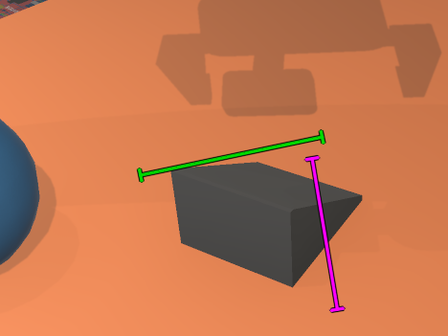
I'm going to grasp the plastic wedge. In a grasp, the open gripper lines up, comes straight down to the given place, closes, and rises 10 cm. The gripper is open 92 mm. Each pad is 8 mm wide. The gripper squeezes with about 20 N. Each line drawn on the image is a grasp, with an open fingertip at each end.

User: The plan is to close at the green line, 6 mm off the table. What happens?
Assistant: The fingers miss it, and close on air.
